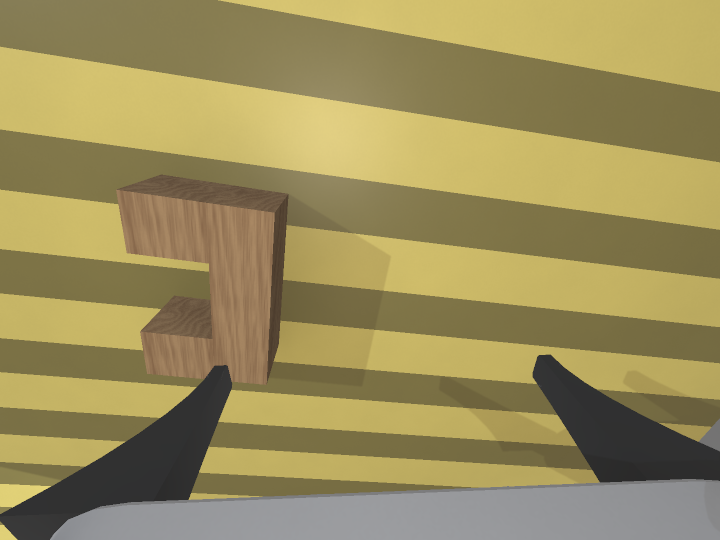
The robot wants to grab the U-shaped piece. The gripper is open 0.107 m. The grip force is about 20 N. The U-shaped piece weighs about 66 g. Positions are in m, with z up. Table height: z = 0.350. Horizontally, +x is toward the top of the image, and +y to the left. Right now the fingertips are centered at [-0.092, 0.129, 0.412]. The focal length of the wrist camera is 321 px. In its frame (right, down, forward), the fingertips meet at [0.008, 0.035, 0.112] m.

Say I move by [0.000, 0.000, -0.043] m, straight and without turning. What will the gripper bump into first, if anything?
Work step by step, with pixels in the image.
Path of the gripper's tip: [384, 369] to [375, 304]
Height above the table: 0.062 m to 0.019 m
After 0.032 m, a finger hits the U-shaped piece at [248, 329].
Answer: The U-shaped piece

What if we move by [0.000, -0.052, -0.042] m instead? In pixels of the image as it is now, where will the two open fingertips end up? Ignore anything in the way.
[371, 306] and [596, 300]

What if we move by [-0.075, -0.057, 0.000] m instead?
[386, 496] and [617, 487]
